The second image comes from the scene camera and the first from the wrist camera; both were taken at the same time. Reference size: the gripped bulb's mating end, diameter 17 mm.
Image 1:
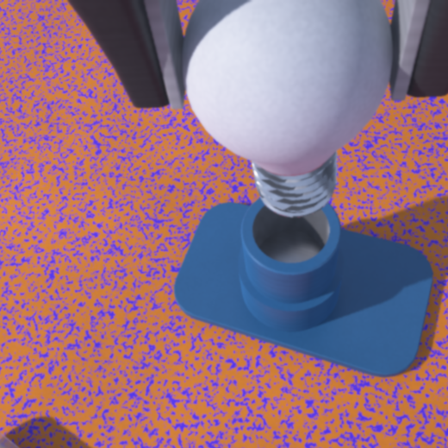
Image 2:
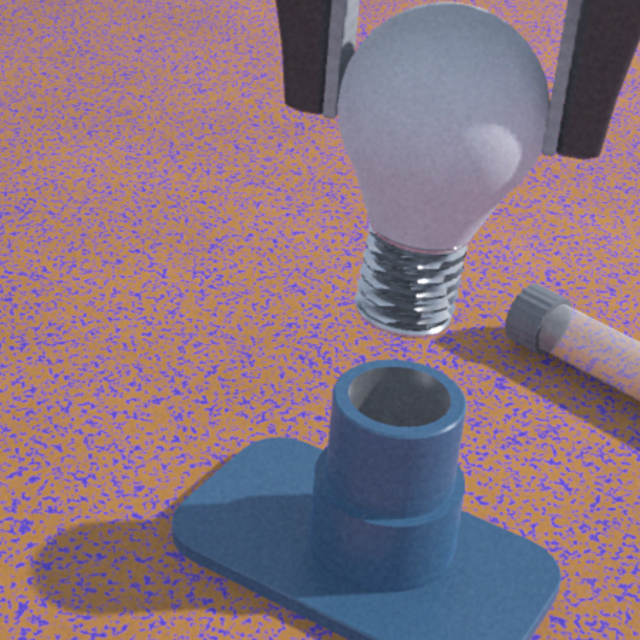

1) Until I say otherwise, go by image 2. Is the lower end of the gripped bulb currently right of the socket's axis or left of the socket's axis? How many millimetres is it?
left, 1.2 mm
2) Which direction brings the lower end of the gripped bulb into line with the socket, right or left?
right
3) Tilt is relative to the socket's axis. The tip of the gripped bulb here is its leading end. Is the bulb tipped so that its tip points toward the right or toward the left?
Its tip points toward the left.
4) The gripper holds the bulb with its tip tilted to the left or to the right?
The tip is tilted to the left.
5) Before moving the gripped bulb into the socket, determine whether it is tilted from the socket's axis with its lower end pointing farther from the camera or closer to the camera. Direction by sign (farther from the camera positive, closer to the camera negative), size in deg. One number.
-1
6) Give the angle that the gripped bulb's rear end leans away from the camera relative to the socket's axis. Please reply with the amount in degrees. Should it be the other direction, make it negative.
1
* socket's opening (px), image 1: (290, 228)
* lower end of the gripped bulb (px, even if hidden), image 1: (296, 184)
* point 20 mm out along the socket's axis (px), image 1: (291, 181)
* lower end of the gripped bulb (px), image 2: (402, 313)
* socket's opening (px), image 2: (399, 395)
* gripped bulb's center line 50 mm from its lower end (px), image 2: (459, 28)
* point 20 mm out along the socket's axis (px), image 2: (411, 298)
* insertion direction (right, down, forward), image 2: [-0.08, 0.86, 0.51]
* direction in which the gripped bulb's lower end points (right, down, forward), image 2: [-0.15, 0.86, 0.49]
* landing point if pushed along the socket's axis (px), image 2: (392, 397)
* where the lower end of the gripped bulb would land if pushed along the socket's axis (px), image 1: (295, 225)
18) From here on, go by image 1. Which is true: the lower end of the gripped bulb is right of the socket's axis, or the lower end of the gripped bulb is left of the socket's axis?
right
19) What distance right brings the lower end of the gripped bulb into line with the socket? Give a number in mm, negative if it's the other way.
-1.1
